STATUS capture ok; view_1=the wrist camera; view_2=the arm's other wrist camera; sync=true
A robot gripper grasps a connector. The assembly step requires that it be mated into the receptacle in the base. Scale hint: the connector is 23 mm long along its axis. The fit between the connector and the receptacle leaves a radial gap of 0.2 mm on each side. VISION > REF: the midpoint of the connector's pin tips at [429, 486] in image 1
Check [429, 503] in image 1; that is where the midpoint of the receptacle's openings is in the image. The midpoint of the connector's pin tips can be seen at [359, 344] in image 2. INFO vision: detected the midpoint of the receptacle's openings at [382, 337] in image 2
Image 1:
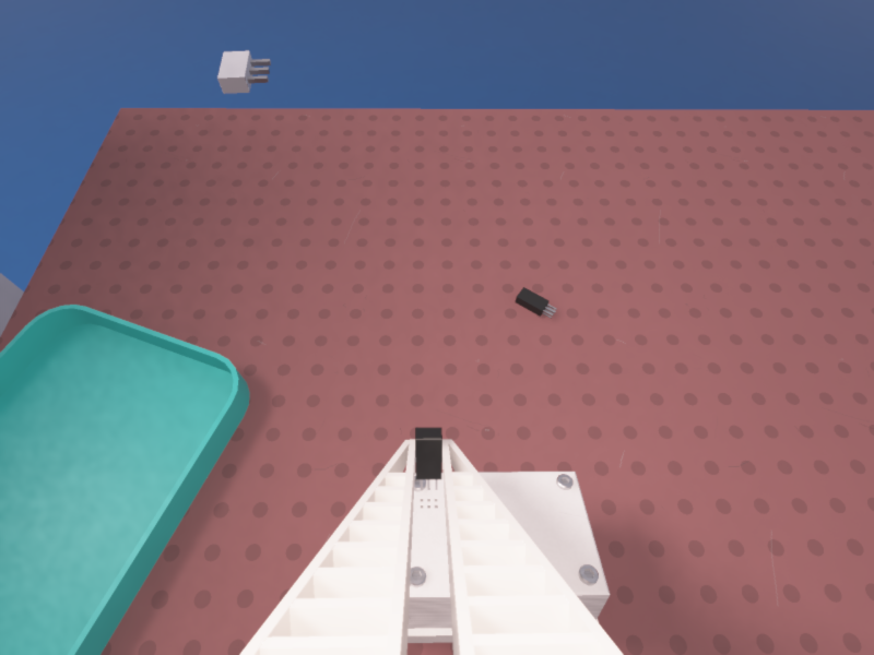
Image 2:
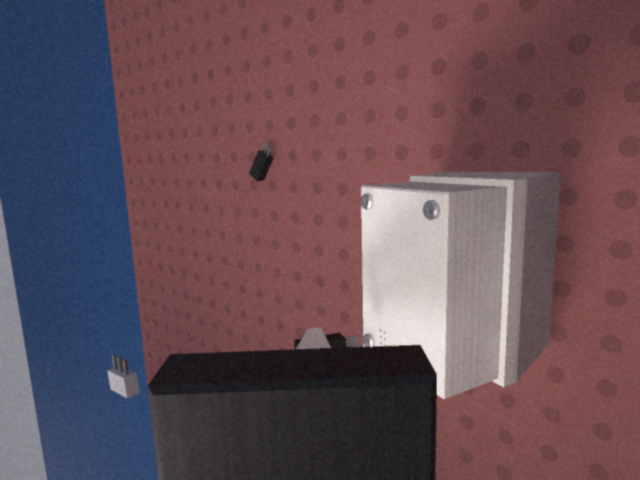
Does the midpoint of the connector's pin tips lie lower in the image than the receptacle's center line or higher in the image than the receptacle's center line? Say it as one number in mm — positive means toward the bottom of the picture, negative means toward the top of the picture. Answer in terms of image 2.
0.0
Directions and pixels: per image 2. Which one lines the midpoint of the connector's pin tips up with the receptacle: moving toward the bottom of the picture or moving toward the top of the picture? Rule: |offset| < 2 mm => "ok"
ok
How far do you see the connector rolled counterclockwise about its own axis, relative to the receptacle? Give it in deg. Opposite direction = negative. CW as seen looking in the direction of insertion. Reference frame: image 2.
0.0
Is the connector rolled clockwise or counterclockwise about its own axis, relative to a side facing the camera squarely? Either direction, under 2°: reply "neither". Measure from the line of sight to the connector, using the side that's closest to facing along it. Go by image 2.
Clockwise
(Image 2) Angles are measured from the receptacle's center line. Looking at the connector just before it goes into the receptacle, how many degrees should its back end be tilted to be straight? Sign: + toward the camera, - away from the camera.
+10.6°
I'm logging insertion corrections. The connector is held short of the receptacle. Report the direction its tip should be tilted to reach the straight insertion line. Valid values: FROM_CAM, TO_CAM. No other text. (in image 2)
FROM_CAM
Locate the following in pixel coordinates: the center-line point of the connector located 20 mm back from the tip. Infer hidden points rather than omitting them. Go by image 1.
[428, 440]
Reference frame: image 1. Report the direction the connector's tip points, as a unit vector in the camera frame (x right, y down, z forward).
[0.00, 0.89, 0.46]
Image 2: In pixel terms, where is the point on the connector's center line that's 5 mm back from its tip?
[346, 346]
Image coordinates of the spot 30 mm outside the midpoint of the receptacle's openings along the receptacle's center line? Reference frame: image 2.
[310, 357]
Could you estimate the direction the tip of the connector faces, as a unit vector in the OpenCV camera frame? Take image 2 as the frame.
[0.96, -0.09, 0.28]
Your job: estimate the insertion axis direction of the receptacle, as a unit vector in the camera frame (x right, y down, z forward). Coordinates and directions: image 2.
[0.87, -0.12, 0.47]
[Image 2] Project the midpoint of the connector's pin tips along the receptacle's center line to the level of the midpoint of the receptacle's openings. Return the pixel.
[382, 337]
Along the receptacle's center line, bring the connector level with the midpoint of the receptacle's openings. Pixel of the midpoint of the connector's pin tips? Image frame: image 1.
[429, 503]
